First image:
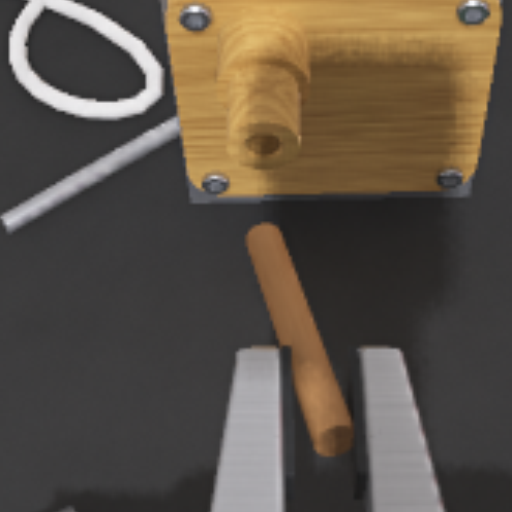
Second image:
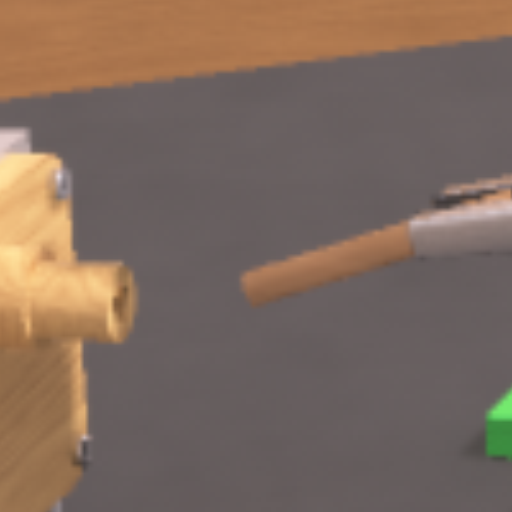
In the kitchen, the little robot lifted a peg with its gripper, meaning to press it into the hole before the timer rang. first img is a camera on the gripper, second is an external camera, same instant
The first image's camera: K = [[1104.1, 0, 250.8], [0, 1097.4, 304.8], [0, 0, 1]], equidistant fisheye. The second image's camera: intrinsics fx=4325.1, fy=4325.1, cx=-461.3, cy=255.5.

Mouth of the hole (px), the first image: (263, 146)
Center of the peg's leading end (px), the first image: (263, 238)
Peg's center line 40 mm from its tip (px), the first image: (331, 429)
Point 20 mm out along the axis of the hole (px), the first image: (264, 246)
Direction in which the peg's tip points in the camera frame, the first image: [-0.20, -0.63, 0.75]
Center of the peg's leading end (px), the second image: (248, 290)
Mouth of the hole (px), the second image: (120, 303)
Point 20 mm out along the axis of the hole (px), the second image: (245, 310)
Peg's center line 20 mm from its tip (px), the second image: (374, 250)
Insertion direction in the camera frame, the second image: [-0.87, -0.04, 0.49]
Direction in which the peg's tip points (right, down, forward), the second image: [-0.88, 0.30, 0.36]
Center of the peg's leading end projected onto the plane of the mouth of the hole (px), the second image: (119, 283)
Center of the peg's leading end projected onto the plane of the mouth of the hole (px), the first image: (262, 133)
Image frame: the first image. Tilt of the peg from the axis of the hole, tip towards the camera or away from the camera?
Away
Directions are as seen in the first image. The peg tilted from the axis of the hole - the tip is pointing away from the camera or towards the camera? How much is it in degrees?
Away, 18°
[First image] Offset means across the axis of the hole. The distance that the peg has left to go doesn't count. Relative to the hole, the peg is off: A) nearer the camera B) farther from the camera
A
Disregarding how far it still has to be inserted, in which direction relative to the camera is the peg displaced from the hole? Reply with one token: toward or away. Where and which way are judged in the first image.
toward
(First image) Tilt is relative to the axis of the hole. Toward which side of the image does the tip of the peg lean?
Left
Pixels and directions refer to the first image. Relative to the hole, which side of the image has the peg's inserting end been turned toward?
Left
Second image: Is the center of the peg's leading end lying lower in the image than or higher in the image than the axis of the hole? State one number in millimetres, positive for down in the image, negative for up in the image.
-3
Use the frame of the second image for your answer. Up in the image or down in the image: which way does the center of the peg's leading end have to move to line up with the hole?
Down
